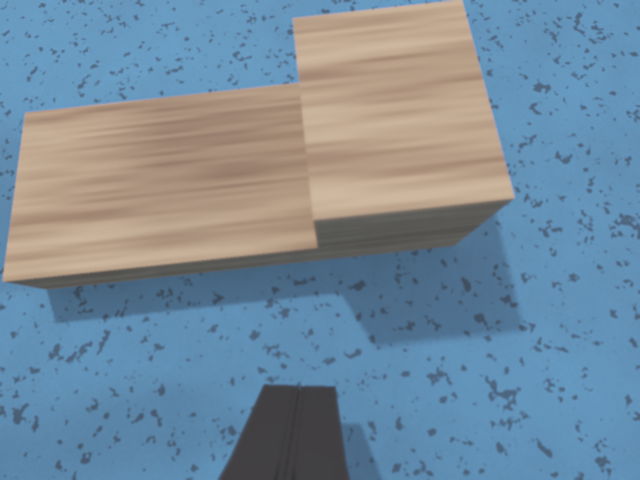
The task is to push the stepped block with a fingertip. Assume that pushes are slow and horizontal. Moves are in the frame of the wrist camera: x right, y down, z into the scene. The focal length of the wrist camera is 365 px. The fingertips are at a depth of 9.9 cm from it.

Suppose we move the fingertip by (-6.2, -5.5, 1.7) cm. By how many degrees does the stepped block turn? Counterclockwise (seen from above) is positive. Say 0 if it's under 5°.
-16

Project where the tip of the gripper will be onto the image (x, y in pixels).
(109, 215)

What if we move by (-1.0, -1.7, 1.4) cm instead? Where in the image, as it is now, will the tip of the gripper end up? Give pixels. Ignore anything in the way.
(271, 337)

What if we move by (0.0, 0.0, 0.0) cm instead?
(301, 412)
